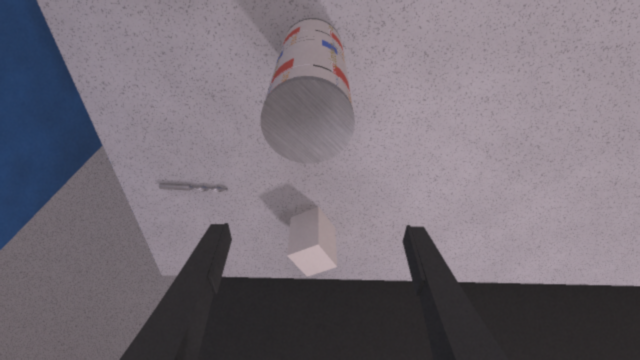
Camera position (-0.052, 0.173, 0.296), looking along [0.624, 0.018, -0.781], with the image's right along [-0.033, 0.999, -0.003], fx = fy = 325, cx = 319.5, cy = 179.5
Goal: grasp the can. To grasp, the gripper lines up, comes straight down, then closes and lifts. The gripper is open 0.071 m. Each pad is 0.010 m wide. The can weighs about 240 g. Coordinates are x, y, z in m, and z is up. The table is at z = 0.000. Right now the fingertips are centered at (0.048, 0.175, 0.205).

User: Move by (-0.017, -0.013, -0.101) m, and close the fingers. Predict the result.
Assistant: It's held firmly, and lifts cleanly.

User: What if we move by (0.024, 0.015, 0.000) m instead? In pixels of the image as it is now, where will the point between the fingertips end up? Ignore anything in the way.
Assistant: (348, 269)

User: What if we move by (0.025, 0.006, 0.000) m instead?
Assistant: (330, 269)

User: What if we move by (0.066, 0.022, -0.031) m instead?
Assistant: (351, 268)

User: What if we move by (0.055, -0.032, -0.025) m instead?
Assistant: (260, 262)

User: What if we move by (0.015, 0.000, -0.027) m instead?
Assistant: (317, 212)

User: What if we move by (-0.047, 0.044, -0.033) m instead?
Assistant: (431, 93)

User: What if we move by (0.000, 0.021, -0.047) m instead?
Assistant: (357, 165)

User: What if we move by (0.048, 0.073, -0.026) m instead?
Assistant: (444, 259)
